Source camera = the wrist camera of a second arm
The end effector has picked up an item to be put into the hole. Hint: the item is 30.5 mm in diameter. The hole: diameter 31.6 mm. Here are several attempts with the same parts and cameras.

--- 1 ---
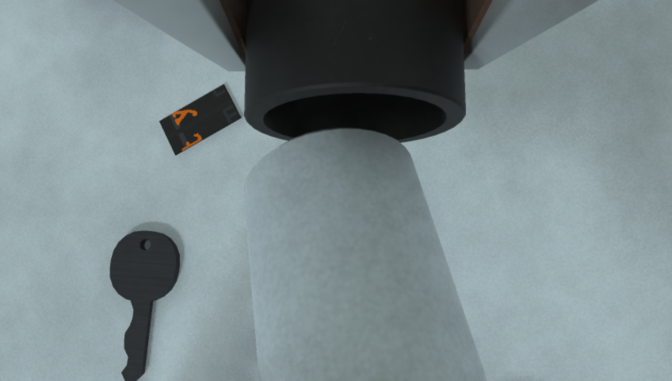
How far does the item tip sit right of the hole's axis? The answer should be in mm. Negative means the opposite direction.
-4.7
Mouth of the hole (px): [354, 123]

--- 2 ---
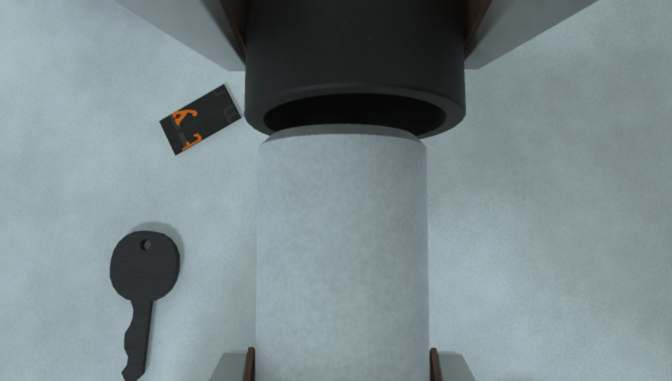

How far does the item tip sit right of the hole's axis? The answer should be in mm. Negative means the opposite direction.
-2.2
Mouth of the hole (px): [354, 123]

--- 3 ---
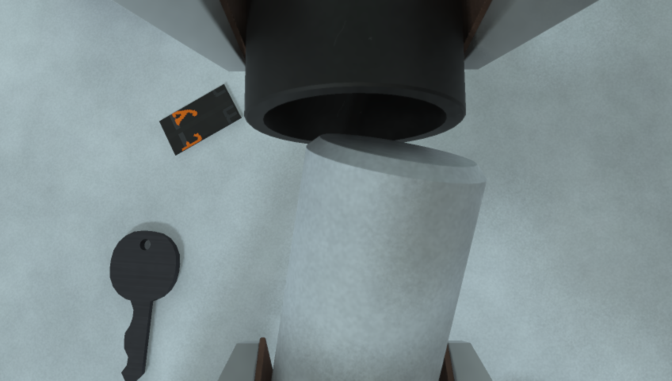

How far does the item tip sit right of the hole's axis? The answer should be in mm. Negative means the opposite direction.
7.3
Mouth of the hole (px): [354, 123]

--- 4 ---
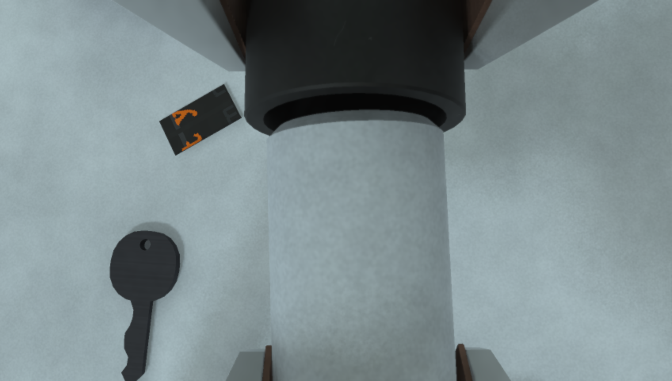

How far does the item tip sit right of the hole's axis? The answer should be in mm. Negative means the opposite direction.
-0.1
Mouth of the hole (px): [354, 123]

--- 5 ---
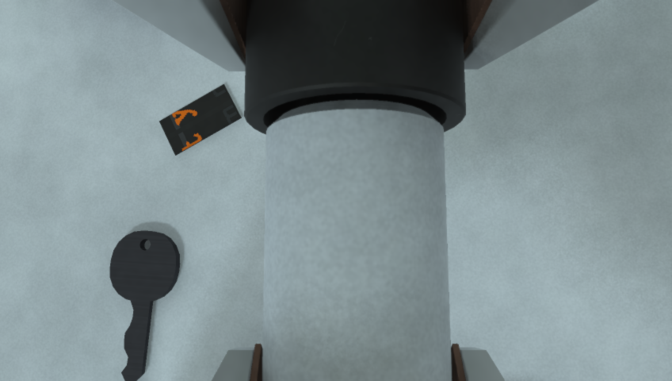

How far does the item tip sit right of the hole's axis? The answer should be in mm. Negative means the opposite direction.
0.0
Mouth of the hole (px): [354, 123]

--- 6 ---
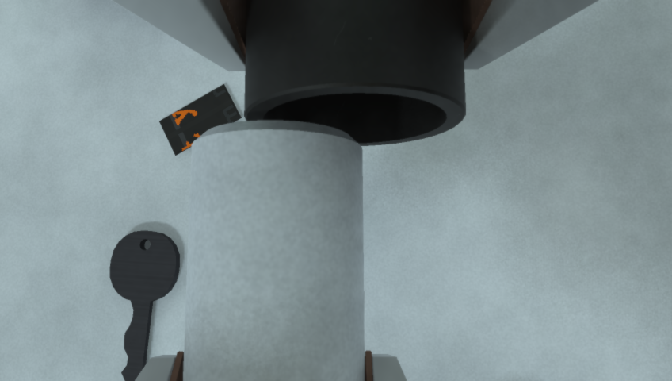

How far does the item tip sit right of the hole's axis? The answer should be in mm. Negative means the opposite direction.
-13.4
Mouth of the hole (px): [354, 123]

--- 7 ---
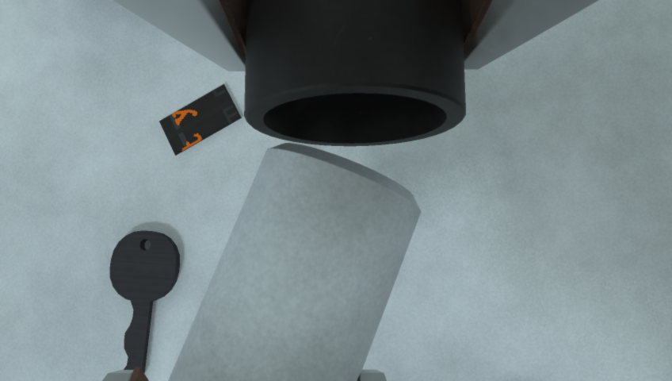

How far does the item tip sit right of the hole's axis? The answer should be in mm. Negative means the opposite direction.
-1.4
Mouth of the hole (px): [354, 123]

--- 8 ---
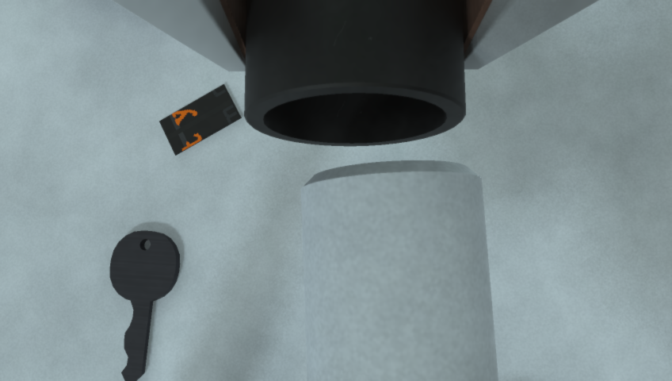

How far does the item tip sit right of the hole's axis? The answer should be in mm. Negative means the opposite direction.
5.9
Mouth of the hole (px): [354, 123]
